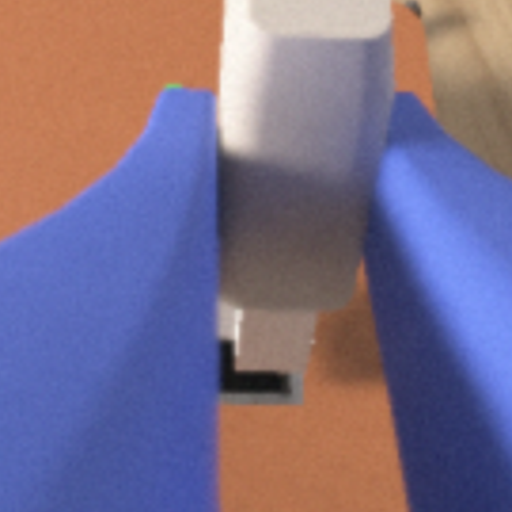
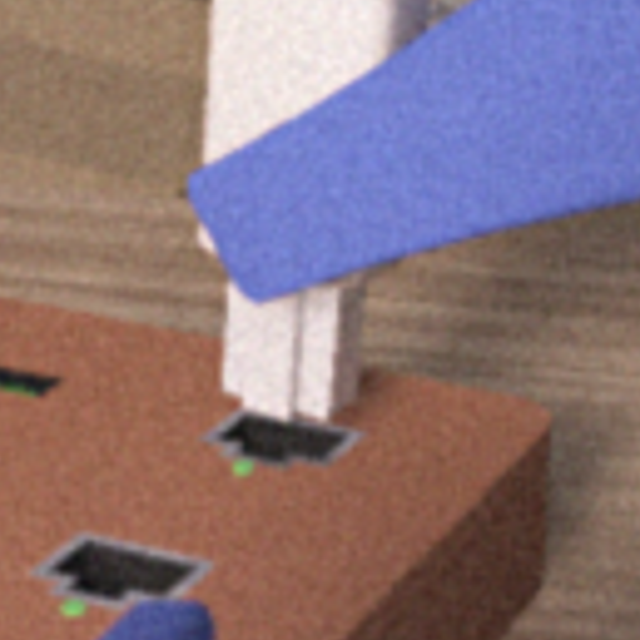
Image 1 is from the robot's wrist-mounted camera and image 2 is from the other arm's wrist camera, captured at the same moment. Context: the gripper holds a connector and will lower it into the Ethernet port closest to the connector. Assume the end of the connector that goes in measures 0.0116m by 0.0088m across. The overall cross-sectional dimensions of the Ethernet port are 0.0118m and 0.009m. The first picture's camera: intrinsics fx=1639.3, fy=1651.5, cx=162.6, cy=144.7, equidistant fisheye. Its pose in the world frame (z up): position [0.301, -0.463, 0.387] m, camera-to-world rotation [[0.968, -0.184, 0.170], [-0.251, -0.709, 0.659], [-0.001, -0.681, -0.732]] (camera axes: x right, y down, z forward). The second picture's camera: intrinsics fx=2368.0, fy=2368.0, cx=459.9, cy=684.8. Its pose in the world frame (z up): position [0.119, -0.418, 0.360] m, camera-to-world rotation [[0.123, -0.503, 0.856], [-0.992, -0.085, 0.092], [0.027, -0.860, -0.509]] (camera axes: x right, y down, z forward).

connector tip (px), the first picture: (269, 318)
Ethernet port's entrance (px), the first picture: (254, 342)
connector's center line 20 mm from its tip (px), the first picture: (287, 189)
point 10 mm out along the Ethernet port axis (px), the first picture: (258, 277)
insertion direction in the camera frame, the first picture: [0.00, 0.68, 0.73]
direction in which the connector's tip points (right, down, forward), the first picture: [-0.02, 0.62, 0.79]
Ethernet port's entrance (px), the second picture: (283, 436)
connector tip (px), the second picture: (289, 395)
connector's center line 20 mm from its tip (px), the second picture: (304, 204)
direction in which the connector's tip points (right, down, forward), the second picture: [-0.11, 0.85, 0.52]
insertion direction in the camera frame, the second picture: [-0.03, 0.86, 0.51]
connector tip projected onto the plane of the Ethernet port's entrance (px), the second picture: (290, 432)
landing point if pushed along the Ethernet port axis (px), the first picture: (267, 344)
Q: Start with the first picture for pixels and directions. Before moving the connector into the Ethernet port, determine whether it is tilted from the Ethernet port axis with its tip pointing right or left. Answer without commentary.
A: left
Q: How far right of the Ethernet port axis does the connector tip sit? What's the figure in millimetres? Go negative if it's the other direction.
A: 1.3
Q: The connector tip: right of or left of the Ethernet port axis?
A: right
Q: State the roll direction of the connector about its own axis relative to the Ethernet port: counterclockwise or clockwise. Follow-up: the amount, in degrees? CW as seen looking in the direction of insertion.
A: 0°
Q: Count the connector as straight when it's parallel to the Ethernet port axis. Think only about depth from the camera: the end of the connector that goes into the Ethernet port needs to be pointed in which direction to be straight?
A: Toward the camera
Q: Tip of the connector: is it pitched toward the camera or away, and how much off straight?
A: Away, 5°
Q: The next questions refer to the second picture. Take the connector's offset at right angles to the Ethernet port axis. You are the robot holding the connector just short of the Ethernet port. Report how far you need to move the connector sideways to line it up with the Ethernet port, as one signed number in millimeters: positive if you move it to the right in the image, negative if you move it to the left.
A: -0.7 mm
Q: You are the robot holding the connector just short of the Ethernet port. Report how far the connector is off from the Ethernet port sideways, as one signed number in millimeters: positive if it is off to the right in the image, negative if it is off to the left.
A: +0.7 mm
